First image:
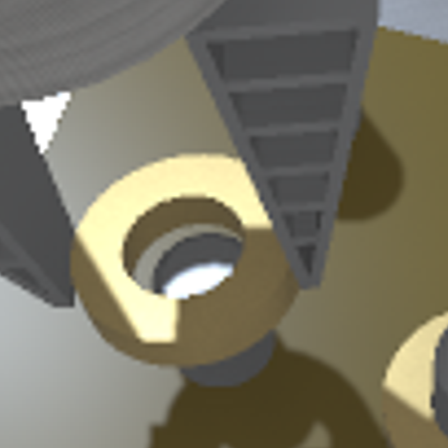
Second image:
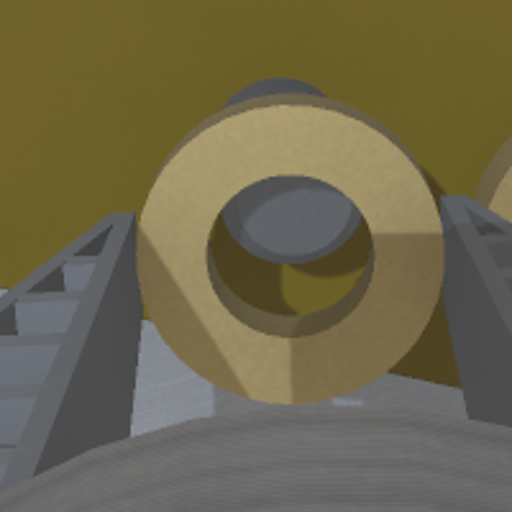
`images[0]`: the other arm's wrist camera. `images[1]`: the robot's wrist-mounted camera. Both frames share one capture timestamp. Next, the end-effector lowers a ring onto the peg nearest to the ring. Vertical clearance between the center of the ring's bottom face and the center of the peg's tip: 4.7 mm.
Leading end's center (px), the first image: (193, 273)
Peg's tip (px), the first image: (206, 275)
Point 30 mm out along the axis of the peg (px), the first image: (178, 162)
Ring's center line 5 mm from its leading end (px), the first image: (185, 252)
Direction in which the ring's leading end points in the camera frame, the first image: [0.12, 0.47, 0.88]
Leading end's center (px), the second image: (290, 238)
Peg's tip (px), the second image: (295, 202)
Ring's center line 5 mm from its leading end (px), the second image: (290, 252)
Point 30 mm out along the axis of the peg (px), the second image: (331, 325)
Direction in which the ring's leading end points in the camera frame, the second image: [0.00, -0.13, 0.99]
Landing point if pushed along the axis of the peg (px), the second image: (286, 221)
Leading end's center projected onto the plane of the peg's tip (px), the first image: (198, 289)
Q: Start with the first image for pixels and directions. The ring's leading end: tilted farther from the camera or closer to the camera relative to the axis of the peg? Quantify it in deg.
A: 8 degrees closer
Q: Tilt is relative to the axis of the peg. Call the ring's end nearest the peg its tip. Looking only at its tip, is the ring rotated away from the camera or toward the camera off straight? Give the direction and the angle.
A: Toward the camera, 8°
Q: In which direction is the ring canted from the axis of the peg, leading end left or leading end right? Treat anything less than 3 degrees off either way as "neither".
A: Right
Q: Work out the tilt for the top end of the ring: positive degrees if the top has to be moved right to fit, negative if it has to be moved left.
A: +4°
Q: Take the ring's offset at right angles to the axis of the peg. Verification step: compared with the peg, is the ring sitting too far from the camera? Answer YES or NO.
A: NO
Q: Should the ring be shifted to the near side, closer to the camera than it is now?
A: No
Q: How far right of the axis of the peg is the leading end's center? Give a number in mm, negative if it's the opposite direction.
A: -1.7
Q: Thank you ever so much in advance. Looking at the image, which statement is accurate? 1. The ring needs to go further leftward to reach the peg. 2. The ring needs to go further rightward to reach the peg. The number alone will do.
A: 2
